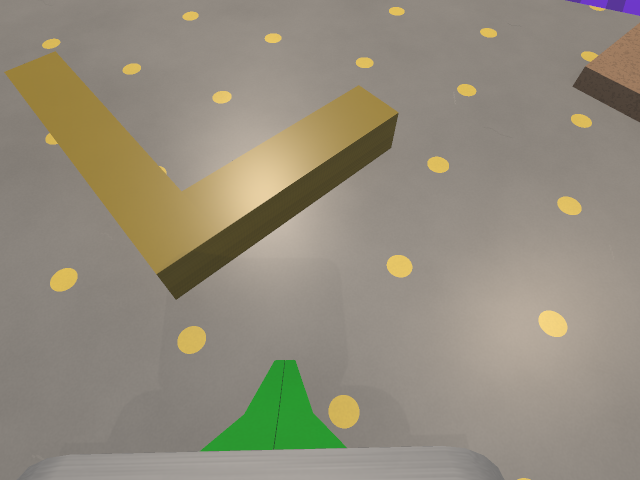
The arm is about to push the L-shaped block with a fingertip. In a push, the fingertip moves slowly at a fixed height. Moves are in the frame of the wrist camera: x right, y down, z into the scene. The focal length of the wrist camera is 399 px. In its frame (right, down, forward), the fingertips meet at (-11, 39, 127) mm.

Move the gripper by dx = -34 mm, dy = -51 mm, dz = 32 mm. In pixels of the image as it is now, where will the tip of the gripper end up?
(205, 210)

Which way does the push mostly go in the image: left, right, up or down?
up

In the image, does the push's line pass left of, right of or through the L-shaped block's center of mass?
Through it

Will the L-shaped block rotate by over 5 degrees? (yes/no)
no

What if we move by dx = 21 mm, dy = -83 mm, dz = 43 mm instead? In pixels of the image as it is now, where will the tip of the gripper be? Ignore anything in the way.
(343, 138)
